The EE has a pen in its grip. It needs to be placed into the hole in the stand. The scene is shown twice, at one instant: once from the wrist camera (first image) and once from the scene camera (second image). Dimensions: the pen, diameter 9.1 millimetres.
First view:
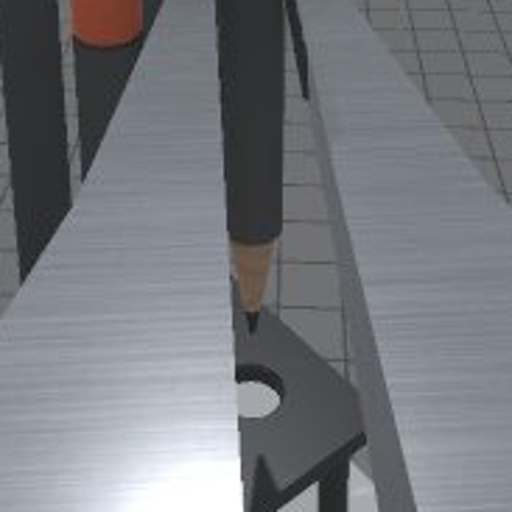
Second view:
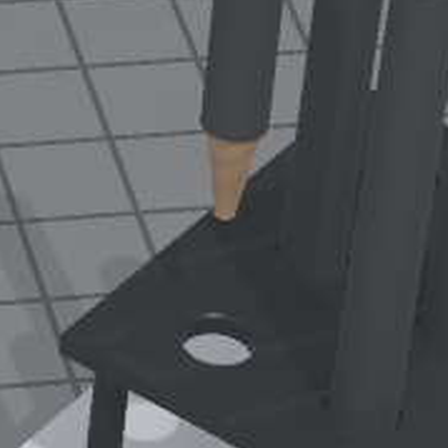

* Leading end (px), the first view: (252,331)
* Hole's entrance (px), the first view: (251,389)
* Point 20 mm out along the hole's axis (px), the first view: (250,289)
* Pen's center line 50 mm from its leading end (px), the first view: (251,51)
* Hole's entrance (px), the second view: (218,338)
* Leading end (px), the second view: (221,243)
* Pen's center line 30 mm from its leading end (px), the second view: (241,63)
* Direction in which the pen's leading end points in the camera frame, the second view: [0.00, 0.83, 0.56]
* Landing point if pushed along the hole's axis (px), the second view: (210,325)
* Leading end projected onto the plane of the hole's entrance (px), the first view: (253,404)
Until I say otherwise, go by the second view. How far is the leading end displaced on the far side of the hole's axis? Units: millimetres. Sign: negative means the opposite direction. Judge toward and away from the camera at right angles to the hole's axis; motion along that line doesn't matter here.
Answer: 2
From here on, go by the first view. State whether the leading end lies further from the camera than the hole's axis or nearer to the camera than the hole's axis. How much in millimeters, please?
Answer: Nearer, 3 mm
